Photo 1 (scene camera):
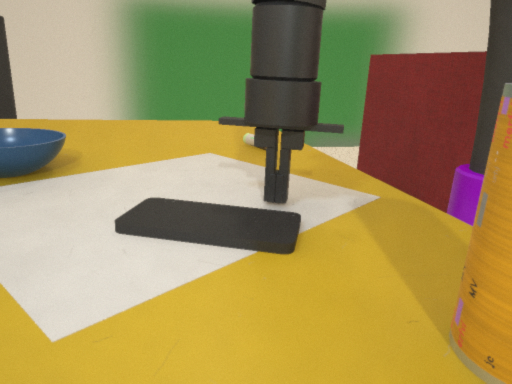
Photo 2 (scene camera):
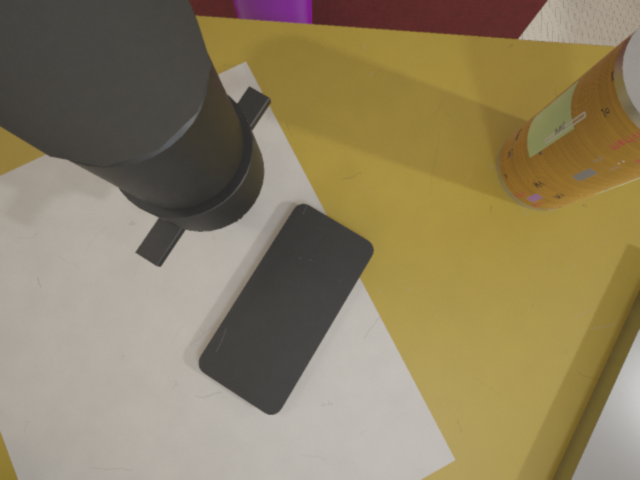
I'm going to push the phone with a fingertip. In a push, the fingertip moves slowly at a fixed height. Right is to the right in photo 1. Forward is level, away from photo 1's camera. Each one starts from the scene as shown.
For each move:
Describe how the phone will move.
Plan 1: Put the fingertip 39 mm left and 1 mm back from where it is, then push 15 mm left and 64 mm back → It slides along with almost no turn.
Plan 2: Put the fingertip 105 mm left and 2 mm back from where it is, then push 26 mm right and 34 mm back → It slides, and turns counterclockwise by about 15° (seen from above).
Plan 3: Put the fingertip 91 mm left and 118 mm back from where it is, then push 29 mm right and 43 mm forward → It slides along with almost no turn.
